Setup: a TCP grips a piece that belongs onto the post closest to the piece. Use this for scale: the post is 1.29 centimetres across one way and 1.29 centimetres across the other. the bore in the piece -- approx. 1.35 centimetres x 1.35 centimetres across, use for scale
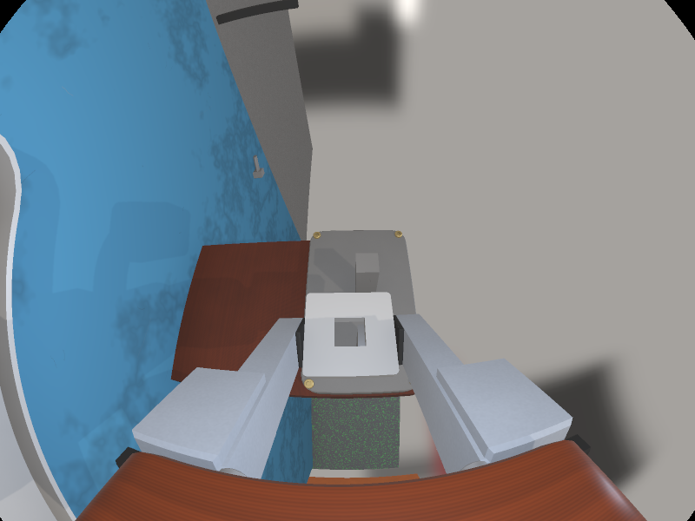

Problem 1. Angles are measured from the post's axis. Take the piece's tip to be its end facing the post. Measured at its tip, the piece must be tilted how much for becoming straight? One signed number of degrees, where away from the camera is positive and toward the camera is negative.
+5°
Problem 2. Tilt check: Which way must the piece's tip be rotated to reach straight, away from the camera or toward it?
The tip must be rotated 5° away from the camera.
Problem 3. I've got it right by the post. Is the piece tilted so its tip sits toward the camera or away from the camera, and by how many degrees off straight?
Tip toward the camera, 5°
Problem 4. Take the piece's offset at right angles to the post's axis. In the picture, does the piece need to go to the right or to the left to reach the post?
It needs to go to the right.
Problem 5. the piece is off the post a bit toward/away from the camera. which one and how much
toward, 4.1 mm
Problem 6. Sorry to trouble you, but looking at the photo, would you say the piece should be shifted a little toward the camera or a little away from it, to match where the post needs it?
away
